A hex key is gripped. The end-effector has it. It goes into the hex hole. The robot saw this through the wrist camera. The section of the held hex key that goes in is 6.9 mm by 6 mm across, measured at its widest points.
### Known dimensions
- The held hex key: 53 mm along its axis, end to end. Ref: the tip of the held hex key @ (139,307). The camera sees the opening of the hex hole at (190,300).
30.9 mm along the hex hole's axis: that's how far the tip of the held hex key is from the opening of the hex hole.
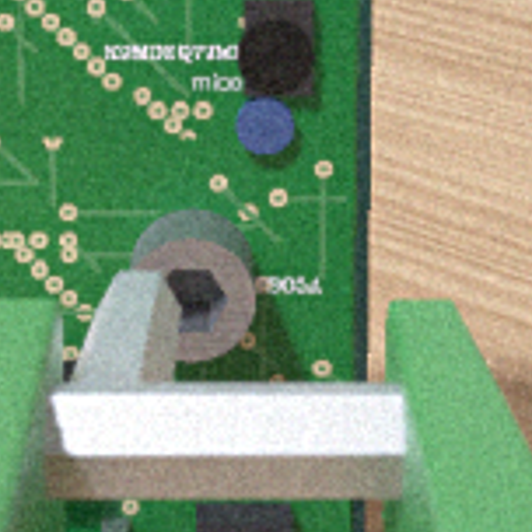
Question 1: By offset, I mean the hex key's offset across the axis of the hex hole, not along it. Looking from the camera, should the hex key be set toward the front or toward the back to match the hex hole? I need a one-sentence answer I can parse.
It should be set toward the back.

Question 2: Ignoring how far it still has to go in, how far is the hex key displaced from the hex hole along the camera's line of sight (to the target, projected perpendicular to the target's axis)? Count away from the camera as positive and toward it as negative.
-10.5 mm

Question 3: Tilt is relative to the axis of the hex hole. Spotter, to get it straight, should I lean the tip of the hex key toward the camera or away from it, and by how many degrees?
Toward the camera, 11.6°

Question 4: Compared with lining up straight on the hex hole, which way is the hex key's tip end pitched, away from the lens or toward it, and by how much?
Away from the lens, 11.6°
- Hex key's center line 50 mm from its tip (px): (106,443)
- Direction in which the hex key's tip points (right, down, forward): [0.00, 0.03, 1.00]
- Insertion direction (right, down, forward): [0.00, -0.17, 0.99]
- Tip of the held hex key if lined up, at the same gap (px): (185,432)
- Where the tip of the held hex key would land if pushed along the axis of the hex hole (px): (152,193)
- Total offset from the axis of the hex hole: 1.14 cm
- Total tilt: 11.6°
